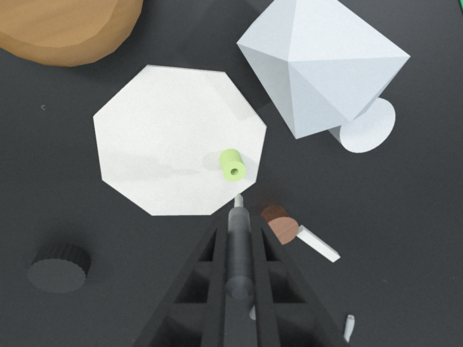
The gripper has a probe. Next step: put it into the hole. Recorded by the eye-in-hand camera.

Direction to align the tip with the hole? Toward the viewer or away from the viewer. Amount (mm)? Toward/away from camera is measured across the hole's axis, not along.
5 mm toward
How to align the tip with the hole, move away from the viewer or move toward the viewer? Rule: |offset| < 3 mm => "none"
toward
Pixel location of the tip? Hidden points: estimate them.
(238, 193)
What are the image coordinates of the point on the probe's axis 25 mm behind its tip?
(239, 219)
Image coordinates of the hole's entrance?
(234, 171)
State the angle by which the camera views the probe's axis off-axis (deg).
25
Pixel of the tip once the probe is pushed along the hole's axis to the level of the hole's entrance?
(234, 179)
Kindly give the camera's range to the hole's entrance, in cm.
14.2 cm
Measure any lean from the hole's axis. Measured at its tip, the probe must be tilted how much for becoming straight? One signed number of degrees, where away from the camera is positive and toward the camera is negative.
-14°
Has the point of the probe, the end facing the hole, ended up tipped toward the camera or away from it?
Away from it
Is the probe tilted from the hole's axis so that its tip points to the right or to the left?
right
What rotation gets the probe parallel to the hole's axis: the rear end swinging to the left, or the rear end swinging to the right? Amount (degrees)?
7 deg right
